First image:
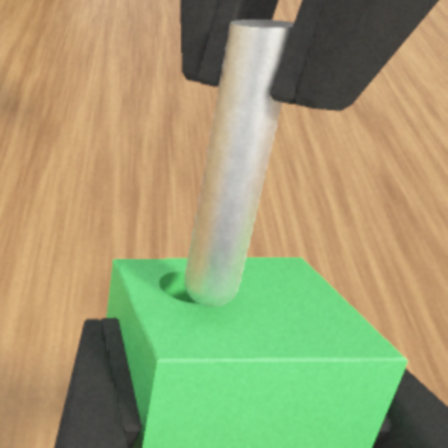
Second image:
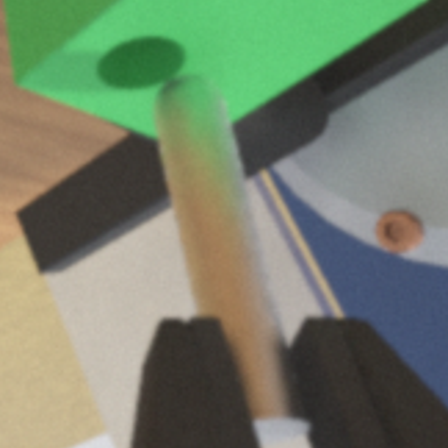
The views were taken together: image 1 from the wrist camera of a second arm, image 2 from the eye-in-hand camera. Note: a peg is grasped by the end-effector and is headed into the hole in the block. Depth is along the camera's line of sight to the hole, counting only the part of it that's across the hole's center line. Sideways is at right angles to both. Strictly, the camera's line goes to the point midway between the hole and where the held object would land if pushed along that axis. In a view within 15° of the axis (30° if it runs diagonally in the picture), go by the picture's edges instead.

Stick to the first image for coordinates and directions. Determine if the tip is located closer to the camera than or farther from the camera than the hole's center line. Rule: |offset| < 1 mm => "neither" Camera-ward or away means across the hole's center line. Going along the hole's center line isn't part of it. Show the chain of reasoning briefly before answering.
The first image: tip at (207, 302), hole at (190, 286)
The second image: tip at (182, 82), hole at (140, 63)
Let g be the gap along the axis, d the offset away from the first image's camera, and s the offset to the right in the first image
s ≈ 2.1 mm
In the first image it looks -1.4 mm out along the axis: 0.86 g + 0.51 d - 0.01 s = -1.4
In the second image it looks 2.2 mm out along the axis: 0.81 g - 0.57 d - 0.15 s = 2.2
Solving: g = 0.5 mm, d = -3.6 mm
Answer: Closer
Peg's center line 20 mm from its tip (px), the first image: (242, 132)
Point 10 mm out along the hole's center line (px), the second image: (162, 165)
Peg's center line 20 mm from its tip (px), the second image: (233, 298)
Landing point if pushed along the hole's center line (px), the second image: (180, 76)
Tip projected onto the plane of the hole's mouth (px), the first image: (206, 306)
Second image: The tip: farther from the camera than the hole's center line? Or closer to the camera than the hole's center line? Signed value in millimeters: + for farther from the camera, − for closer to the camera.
3.1
